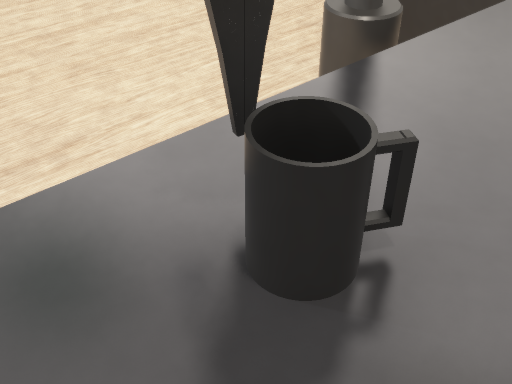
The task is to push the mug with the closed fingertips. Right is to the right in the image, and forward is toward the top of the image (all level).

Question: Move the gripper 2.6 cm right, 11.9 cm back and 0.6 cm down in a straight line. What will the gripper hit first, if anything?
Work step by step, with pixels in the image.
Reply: Path of the gripper's tip: [242, 133] to [287, 263]
Height above the table: 5.1 cm to 4.5 cm
After 4.3 cm, a finger hits the mug at [277, 99].
Answer: The mug
